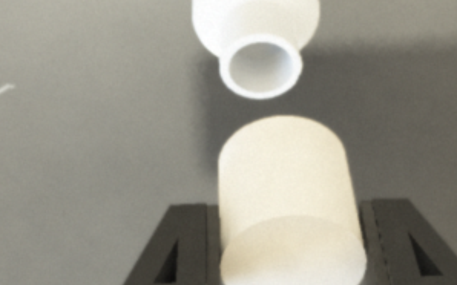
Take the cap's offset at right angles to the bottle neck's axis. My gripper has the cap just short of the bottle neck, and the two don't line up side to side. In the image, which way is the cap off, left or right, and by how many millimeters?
Right, 2 mm
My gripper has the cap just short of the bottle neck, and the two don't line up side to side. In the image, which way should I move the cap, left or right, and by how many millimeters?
Left, 2 mm
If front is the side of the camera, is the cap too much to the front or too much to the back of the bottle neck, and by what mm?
Too much to the front, 1 mm.
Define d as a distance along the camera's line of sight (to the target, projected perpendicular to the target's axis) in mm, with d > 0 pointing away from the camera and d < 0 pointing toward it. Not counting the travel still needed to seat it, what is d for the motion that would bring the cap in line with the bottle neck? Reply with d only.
1
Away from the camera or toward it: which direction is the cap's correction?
Away from the camera.
